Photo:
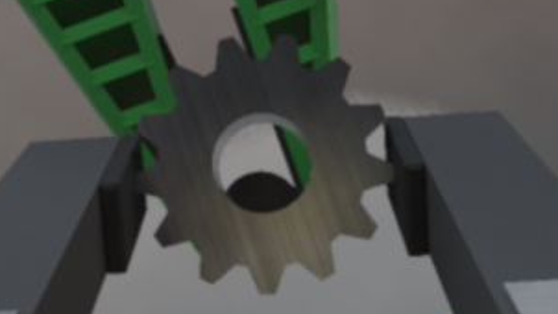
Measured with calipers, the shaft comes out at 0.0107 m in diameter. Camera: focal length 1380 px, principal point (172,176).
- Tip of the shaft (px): (260,212)
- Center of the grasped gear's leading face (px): (264,168)
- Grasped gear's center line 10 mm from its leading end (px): (263,165)
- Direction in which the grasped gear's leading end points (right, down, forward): [0.09, 0.03, 1.00]
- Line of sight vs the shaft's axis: 3°
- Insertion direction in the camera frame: [0.11, 0.07, 0.99]
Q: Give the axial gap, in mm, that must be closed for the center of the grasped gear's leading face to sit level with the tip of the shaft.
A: Can't tell exactly when looking along the axis: probably 0 to 15 mm. A side view would settle it.
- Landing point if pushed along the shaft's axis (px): (266,172)
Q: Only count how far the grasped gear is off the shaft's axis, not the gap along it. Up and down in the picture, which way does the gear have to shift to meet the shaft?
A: Down
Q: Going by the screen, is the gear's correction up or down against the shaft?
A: The correction is down on the screen.
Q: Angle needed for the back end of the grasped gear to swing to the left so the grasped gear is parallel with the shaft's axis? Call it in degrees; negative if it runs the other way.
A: 1
